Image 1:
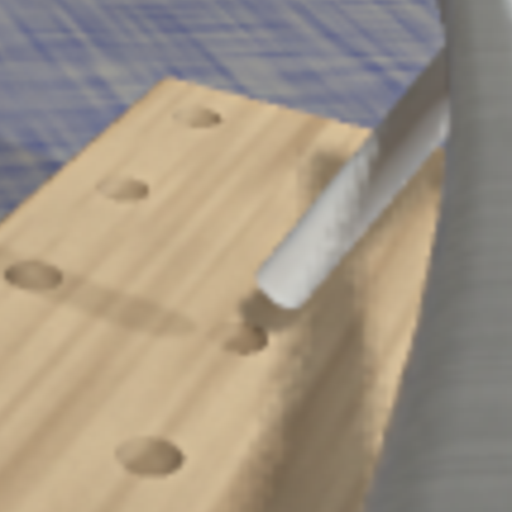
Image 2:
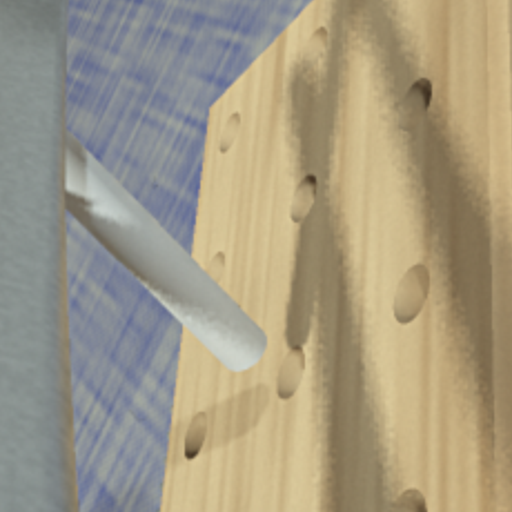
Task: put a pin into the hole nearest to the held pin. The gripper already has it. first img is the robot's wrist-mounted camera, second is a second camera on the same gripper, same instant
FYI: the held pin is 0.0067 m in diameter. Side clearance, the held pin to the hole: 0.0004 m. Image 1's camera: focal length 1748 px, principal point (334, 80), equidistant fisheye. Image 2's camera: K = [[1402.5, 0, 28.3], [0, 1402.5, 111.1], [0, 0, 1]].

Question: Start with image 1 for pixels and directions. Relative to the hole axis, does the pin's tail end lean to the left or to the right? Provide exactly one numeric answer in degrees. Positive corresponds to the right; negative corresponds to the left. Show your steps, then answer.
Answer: Tip at (278, 288)
20 mm back along its center line: (380, 167)
If it were straight, that would be at (300, 137)
The difference has a component of 83.9 px to the right
At about 8.86 px/mm, that's 83.9 / 8.86 = 9.5 mm
Its tail end leans asin(9.5 / 20) = 28° that way, so its tip points to the left
Answer: +28
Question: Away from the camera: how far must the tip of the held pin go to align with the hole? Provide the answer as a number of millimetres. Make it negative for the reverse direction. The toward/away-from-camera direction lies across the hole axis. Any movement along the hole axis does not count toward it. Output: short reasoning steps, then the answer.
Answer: Image 1: tip at (278, 288), hole at (238, 337)
Image 2: tip at (244, 349), hole at (290, 373)
Let g be the gap along the axis, d the offset away from image 1's camera, and s the offset to the right in image 1
s ≈ 3.9 mm
In image 1 it looks 6.4 mm out along the axis: 0.84 g + 0.54 d - 0.01 s = 6.4
In image 2 it looks -1.0 mm across the axis (down is positive): -0.71 d - 0.7 s = -1.0
Solving: g = 9.2 mm, d = -2.4 mm
Answer: +2.4
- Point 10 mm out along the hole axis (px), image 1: (248, 267)
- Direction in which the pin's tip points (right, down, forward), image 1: [-0.59, 0.74, 0.34]
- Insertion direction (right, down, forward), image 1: [-0.14, 0.91, 0.40]
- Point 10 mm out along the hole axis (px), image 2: (224, 350)
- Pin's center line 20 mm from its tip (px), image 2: (155, 259)
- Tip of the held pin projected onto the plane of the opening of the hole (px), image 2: (307, 370)
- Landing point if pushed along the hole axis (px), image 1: (269, 353)
